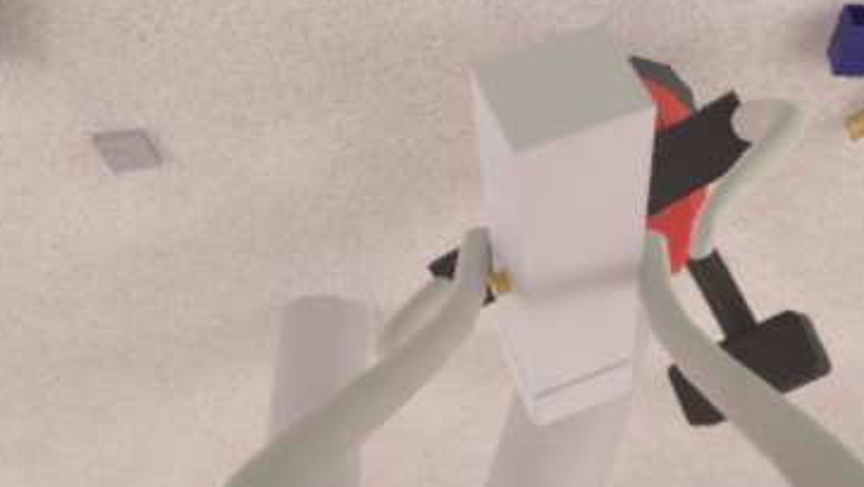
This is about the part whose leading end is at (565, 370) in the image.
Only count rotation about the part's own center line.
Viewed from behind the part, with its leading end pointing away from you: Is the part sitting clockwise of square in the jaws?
no
